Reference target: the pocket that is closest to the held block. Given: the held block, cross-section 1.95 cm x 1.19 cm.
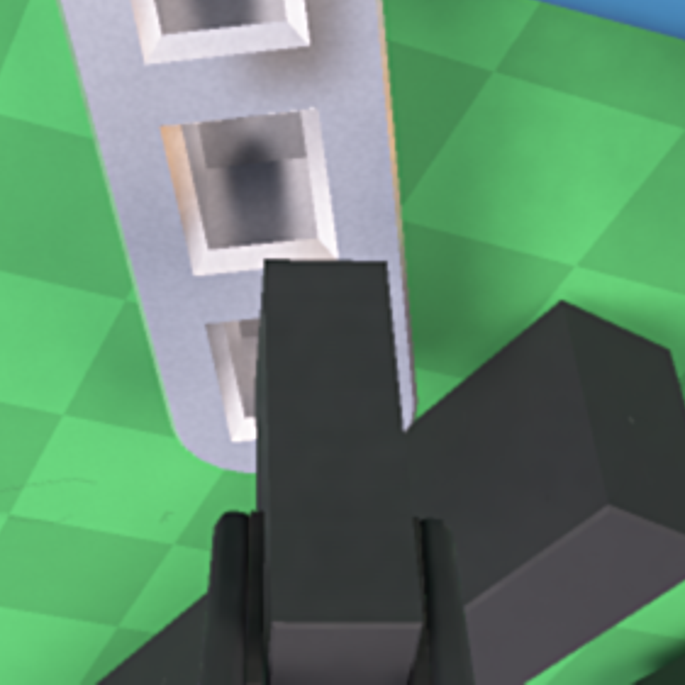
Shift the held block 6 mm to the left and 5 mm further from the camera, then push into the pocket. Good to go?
Not yet. Twist the held block 10 degrees anticlockwise, as seen from its tail end. Then make that move, and guide it straight in.
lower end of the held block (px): (318, 323)
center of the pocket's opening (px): (252, 196)
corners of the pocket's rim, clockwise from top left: (180, 137), (301, 123), (319, 250), (208, 263)
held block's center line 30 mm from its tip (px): (332, 591)
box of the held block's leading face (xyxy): [254, 256, 386, 384]
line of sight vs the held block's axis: 50 degrees
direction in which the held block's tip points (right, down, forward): [-0.03, -0.67, 0.74]
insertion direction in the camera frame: [-0.05, -0.68, 0.73]
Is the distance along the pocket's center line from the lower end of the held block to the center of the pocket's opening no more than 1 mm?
no
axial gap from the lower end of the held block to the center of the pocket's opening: 23 mm
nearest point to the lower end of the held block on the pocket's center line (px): (260, 358)
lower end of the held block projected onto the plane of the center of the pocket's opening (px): (305, 161)
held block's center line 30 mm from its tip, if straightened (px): (340, 593)
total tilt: 1 degree
